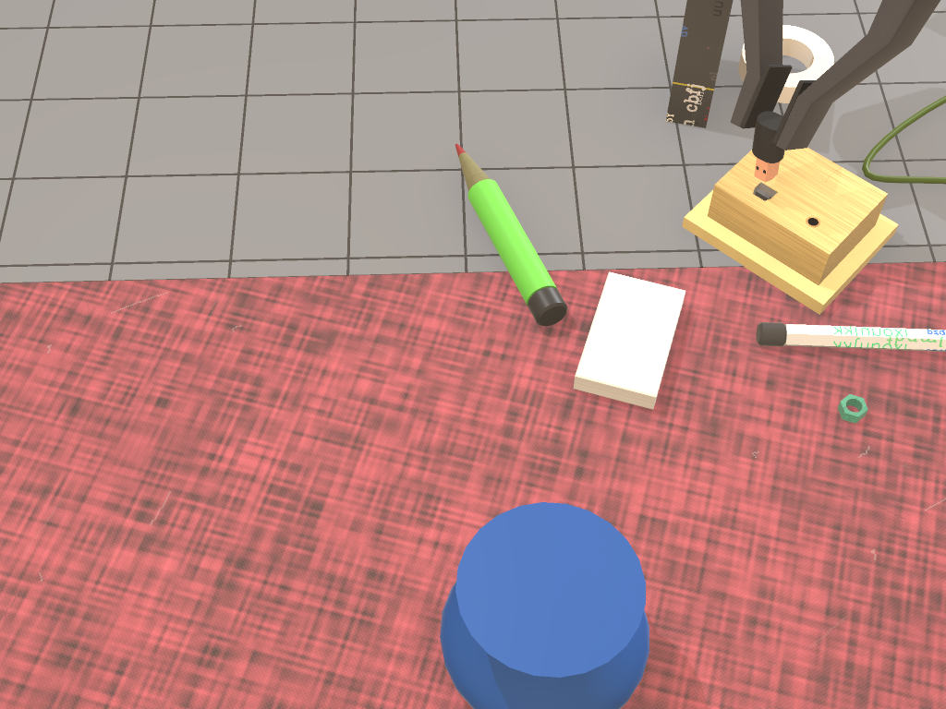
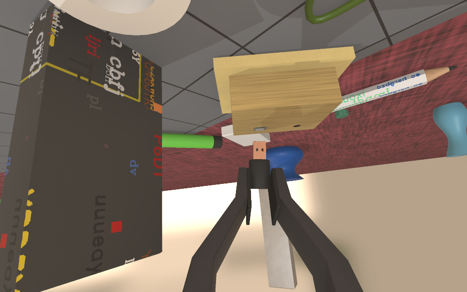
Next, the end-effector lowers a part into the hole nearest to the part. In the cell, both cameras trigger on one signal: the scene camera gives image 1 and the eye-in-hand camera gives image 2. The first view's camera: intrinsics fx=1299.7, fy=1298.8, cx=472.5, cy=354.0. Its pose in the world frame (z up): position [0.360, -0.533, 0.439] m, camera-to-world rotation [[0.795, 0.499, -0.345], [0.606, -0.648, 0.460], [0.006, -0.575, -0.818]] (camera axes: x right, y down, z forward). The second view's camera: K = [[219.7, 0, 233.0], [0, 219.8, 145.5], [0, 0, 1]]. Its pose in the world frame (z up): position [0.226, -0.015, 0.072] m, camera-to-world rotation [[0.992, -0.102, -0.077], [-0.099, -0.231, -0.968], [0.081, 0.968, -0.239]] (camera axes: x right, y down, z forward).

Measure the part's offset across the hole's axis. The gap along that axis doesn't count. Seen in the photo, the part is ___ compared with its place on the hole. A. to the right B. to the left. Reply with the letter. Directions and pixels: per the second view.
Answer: B

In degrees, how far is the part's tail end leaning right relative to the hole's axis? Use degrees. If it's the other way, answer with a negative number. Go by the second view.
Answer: -6

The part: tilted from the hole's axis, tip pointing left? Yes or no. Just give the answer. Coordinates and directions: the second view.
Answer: No
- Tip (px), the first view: (764, 175)
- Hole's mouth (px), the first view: (764, 192)
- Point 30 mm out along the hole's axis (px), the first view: (778, 142)
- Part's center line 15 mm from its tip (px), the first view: (768, 148)
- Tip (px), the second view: (259, 142)
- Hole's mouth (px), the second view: (260, 128)
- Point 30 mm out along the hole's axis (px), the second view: (265, 173)
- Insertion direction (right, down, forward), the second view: [-0.08, -0.97, 0.24]
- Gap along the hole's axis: 9.4 mm
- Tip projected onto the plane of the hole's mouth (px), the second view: (257, 129)
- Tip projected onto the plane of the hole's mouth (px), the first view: (760, 190)

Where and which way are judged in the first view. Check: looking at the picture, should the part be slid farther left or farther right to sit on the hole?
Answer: Farther right
